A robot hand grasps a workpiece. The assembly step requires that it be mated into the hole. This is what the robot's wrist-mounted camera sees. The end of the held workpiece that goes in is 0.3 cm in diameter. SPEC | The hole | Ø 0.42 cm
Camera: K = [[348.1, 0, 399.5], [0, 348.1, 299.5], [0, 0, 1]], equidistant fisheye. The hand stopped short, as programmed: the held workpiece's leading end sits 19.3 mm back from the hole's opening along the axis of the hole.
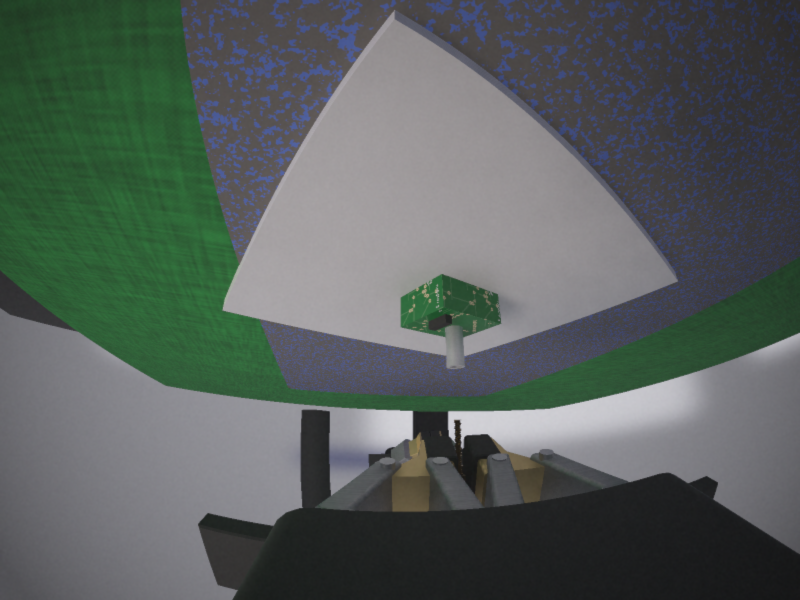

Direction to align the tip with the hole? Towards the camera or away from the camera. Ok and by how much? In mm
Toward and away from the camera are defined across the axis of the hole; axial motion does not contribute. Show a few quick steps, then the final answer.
Tip at [457, 419], hole at [455, 367]
Gap along the axis ≈ 19.3 mm
Pushed straight in, it lands at [455, 366]
Its miss has a component of 0.3 px towards the camera
Scale that way ≈ 0.56 px/mm
Offset = 0.3 / 0.56 = 0.5 mm
So: Away, 0.5 mm
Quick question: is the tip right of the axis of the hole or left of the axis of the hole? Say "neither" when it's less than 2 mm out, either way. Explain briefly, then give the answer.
Tip at [457, 419], hole at [455, 367]
Gap along the axis ≈ 19.3 mm
Pushed straight in, it lands at [455, 366]
Its miss has a component of 0.2 px left
Scale that way ≈ 2.73 px/mm
Offset = 0.2 / 2.73 = 0.1 mm
So: neither
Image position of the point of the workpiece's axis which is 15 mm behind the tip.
[458, 461]
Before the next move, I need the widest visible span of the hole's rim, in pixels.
11 px
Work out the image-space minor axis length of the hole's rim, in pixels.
2 px
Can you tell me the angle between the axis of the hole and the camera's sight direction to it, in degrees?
78 degrees
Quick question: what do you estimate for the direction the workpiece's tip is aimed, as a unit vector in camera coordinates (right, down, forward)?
[0.00, -0.92, 0.39]
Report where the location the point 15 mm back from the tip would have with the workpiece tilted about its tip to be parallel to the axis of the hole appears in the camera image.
[458, 461]
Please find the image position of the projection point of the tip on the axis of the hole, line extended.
[457, 419]
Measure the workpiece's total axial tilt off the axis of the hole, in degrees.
0 degrees
